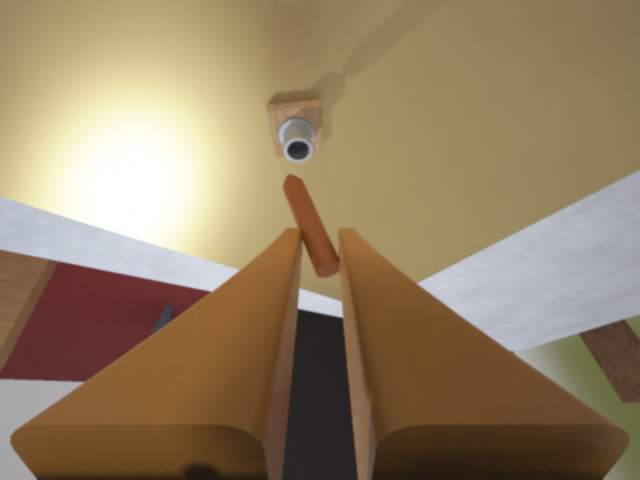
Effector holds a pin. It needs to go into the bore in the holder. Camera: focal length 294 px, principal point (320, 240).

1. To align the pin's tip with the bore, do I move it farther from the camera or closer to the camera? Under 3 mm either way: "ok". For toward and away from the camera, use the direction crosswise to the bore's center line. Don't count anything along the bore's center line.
closer

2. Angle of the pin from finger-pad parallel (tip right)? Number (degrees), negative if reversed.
-19

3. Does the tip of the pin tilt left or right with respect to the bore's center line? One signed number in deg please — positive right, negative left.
-14

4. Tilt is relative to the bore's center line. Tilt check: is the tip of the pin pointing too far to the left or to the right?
left
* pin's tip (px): (289, 177)
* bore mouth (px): (298, 150)
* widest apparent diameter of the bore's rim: 23 px
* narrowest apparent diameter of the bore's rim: 19 px
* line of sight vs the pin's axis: 42°
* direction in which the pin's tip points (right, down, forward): [-0.33, -0.76, 0.57]
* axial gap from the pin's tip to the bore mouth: 11.8 mm
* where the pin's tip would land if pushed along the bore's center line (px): (288, 161)
